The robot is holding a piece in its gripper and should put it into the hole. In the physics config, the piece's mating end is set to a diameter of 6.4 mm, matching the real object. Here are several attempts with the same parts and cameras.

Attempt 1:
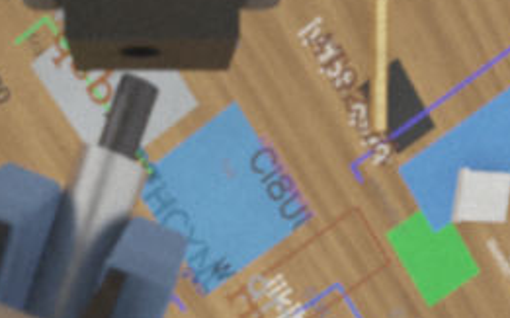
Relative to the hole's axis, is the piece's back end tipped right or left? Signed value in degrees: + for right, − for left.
-22
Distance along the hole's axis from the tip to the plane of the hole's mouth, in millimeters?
5 mm

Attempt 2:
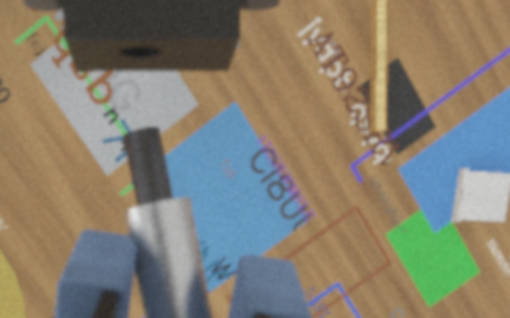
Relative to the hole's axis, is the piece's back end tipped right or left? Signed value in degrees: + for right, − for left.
11
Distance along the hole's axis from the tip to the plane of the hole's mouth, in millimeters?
11 mm

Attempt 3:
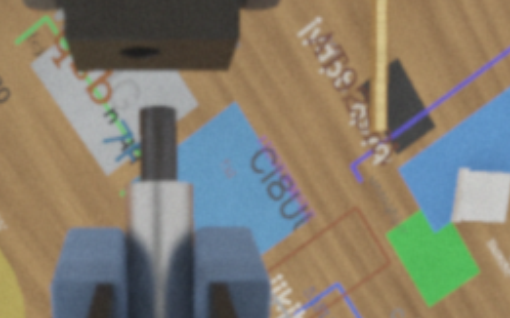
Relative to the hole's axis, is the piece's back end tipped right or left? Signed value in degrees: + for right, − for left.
0
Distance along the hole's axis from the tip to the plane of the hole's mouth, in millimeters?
8 mm
